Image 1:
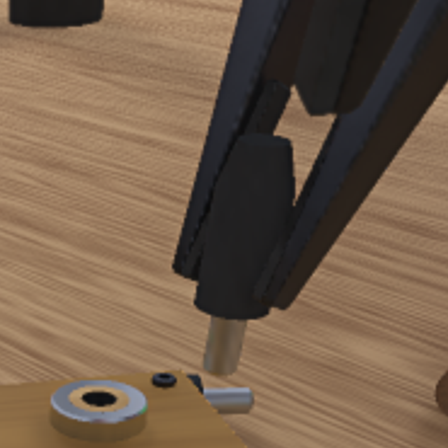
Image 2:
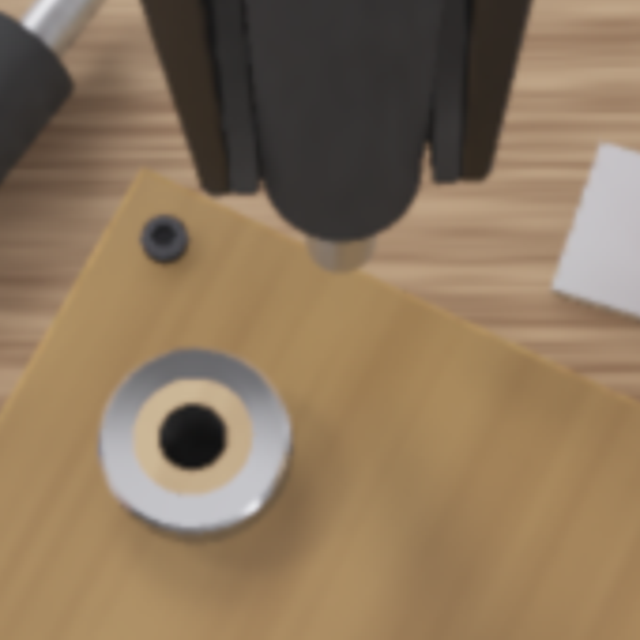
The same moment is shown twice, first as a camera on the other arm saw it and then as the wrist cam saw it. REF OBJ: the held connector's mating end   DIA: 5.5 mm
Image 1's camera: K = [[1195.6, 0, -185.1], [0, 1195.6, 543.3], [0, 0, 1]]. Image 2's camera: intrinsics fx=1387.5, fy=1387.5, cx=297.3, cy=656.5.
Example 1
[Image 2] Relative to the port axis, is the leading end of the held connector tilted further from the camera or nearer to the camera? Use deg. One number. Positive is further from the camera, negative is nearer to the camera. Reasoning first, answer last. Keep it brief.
Leading end at (341, 246)
20 mm back along its center line: (342, 91)
If it were straight, that would be at (334, 104)
The difference has a component of 10.6 px further from the camera
At about 14.33 px/mm, that's 10.6 / 14.33 = 0.7 mm
Its rear end leans asin(0.7 / 20) = 2° that way, so its leading end points nearer to the camera
So: -2
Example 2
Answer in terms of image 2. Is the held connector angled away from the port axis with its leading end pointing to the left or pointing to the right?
Left
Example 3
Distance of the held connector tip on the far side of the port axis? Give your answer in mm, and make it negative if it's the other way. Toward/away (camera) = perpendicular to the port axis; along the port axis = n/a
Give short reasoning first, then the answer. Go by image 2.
Image 2: leading end at (341, 246), port at (192, 437)
Image 1: leading end at (218, 371), port at (99, 398)
Let g be the gap along the axis, d the offset away from image 2's camera, and s the offset to the right in image 2
s ≈ 14.5 mm
In image 2 it looks 9.5 mm out along the axis: 0.34 g + 0.92 d - 0.18 s = 9.5
In image 1 it looks 5.4 mm out along the axis: 0.9 g + 0.37 d - 0.24 s = 5.4
Solving: g = 5.3 mm, d = 11.2 mm
So: 11.2
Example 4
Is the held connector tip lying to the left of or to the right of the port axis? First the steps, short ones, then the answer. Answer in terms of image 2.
Leading end at (341, 246), port at (192, 437)
Gap along the axis ≈ 5.3 mm
Pushed straight in, it lands at (342, 275)
Its miss has a component of 178.3 px to the right
Scale that way ≈ 12.27 px/mm
Offset = 178.3 / 12.27 = 14.5 mm
So: Right
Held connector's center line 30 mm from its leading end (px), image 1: (256, 183)
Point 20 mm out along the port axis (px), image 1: (109, 282)
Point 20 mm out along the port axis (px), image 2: (154, 341)
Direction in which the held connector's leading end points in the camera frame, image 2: [0.03, 0.21, 0.98]
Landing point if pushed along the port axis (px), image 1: (214, 401)
